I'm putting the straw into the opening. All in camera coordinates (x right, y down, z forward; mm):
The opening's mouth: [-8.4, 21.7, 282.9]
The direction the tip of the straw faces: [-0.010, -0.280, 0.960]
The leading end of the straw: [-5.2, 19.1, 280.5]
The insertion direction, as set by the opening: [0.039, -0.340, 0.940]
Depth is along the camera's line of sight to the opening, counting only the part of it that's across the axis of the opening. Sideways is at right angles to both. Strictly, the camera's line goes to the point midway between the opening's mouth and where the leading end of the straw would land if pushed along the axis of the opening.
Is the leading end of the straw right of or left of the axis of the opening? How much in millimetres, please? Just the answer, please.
Right, 3 mm
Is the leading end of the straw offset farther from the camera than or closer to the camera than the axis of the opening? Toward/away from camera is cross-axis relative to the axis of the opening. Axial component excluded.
Closer
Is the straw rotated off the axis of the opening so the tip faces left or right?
Left
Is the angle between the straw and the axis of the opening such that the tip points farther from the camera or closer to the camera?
Farther
